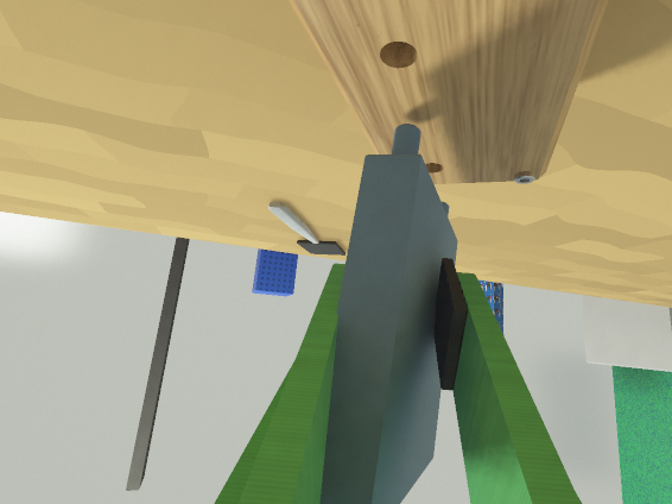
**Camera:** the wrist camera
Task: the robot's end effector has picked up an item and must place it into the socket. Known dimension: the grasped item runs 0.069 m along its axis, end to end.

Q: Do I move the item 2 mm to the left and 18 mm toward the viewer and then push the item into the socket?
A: Not yet. Tilt the item's rear end 5.2° to the right, pivoting on its leading end. Twist it 3.0° clockwise, as seen from its rear end. Then make that move, and push it straight in.
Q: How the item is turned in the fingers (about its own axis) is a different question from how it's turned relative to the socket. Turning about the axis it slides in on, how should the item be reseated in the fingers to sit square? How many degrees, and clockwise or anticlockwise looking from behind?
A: 17.9 degrees clockwise
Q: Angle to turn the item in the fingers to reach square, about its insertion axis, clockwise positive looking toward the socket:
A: +17.9°
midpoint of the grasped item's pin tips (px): (427, 173)
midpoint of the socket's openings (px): (419, 125)
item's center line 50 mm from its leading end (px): (398, 387)
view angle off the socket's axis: 59.4°
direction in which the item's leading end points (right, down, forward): [0.16, -0.96, 0.24]
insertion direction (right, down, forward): [0.07, -0.97, 0.24]
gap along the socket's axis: 2 mm
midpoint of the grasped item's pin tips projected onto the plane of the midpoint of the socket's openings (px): (428, 164)
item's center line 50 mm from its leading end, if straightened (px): (419, 389)
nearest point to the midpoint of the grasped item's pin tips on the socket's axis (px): (418, 136)
